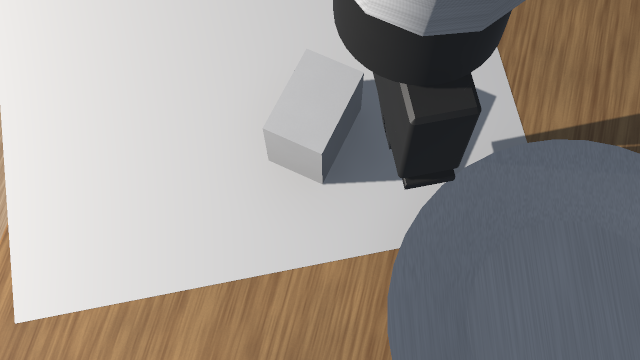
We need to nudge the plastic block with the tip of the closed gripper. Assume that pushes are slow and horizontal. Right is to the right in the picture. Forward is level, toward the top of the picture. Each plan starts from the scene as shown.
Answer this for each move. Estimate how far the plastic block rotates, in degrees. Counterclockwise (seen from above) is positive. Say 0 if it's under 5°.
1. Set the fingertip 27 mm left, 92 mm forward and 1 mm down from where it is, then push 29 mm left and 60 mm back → 32
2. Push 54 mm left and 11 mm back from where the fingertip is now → -36
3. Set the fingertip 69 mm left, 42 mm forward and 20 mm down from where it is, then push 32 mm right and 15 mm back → -40
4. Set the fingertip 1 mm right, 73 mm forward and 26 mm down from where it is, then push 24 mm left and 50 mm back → -30
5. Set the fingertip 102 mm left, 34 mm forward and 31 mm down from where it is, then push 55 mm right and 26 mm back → 37
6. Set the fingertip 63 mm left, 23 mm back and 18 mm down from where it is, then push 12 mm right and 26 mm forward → 0
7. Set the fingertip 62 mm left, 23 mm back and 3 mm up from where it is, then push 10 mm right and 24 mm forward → 0
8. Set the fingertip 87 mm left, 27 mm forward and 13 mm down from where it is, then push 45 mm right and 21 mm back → 38
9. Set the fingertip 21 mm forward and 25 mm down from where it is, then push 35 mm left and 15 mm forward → 39
